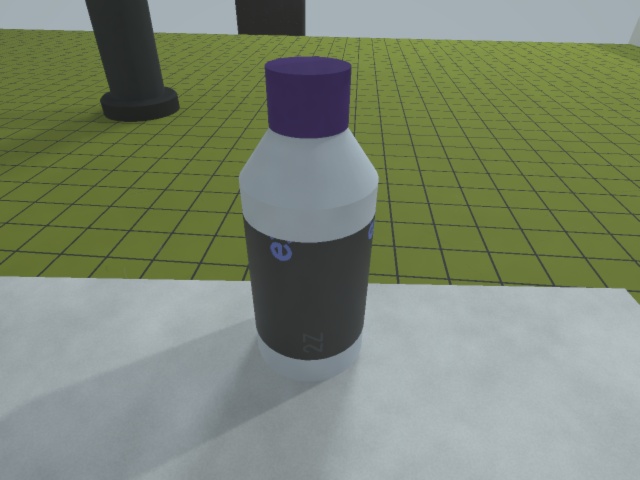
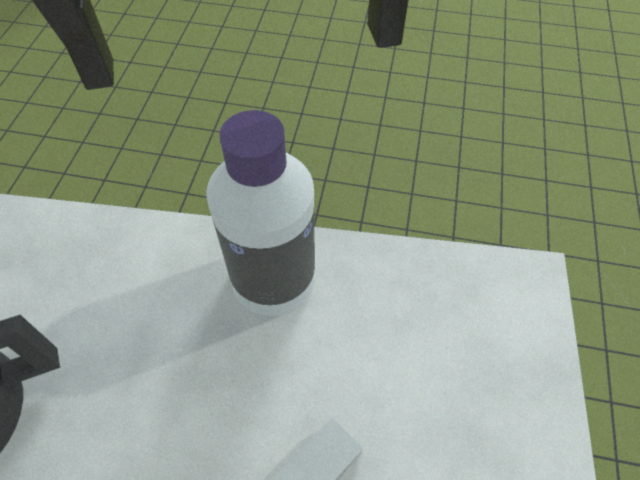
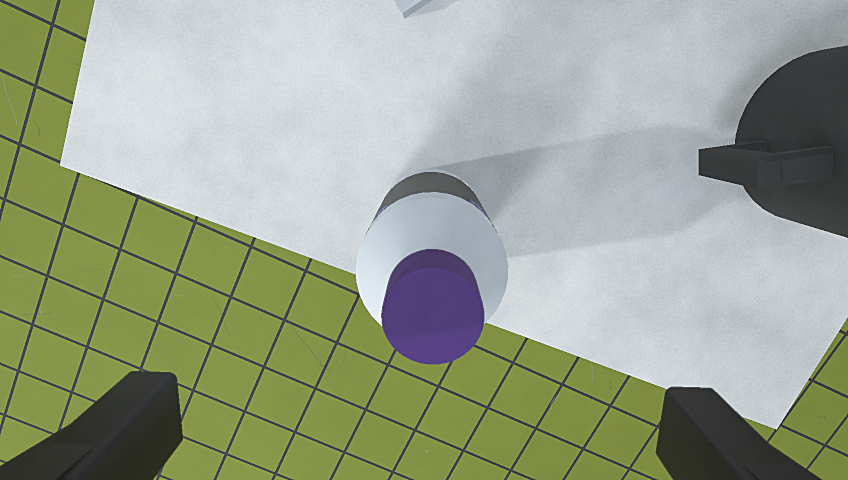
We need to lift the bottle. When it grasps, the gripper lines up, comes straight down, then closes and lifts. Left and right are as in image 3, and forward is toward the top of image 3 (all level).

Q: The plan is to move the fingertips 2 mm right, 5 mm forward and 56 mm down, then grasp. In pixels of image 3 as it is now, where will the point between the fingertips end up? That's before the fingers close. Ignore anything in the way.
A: (429, 297)

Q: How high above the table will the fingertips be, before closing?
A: 108 mm

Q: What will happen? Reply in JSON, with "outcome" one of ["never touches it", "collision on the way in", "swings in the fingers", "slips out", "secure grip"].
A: {"outcome": "secure grip"}

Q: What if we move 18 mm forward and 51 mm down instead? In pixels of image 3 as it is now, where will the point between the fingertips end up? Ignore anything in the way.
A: (422, 261)

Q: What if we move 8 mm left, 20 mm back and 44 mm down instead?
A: (394, 390)
